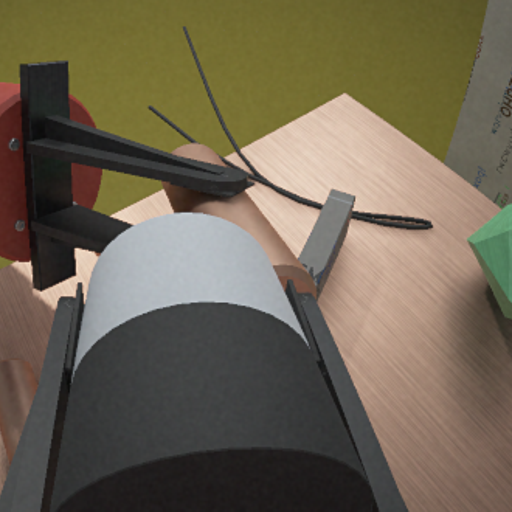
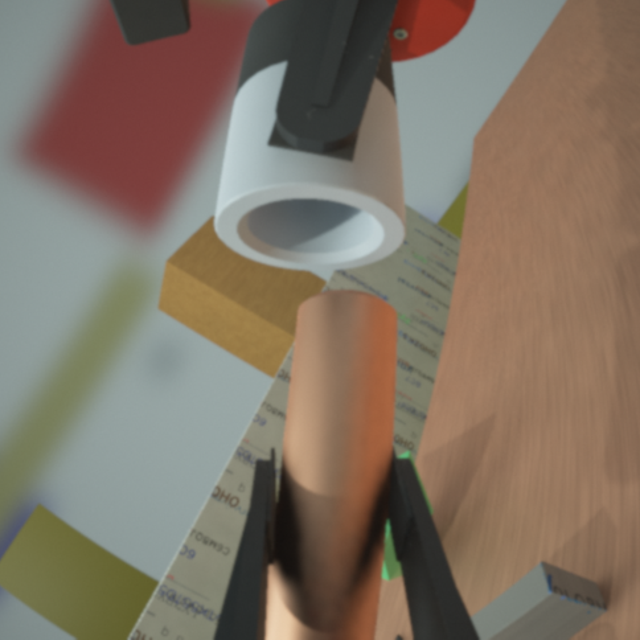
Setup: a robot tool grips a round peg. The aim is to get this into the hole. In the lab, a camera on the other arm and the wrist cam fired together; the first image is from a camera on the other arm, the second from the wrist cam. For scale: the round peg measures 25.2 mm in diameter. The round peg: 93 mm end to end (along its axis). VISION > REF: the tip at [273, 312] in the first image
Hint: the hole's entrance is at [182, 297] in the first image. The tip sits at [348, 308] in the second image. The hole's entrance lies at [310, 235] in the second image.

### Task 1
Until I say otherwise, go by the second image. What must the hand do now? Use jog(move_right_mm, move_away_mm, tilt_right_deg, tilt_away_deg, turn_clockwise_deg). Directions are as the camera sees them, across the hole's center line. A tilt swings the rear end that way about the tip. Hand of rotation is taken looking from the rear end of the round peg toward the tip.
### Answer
jog(-9.3, -23.8, 3, 8, 0)
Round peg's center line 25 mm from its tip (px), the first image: [242, 260]
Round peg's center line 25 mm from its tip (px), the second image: [341, 404]
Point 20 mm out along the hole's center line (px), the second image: [305, 327]
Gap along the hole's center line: 0.0085 m
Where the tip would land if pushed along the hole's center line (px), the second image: [348, 277]
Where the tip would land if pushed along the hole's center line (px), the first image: [281, 332]
